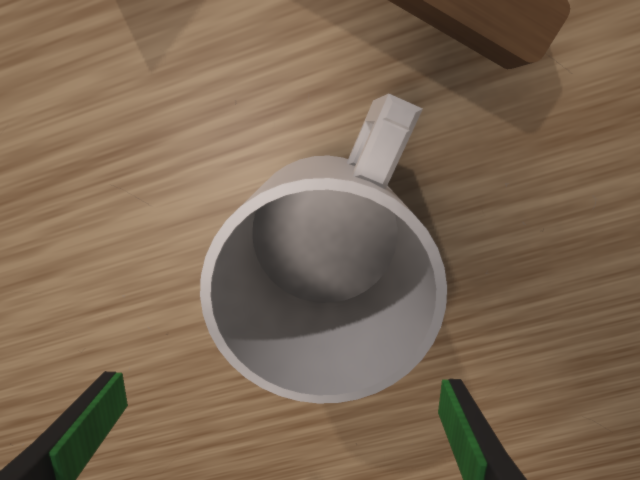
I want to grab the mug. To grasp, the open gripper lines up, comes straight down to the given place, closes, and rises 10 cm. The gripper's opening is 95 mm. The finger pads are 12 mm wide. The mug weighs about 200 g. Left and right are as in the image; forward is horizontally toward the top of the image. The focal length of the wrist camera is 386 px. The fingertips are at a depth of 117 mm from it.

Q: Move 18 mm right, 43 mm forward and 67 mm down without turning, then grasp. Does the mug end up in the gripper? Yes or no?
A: Yes

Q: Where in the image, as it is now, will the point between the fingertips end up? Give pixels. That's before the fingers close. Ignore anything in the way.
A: (338, 206)

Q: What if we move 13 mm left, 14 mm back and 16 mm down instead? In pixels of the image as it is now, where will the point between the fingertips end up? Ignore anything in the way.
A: (251, 394)

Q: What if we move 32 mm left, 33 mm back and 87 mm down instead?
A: (243, 334)
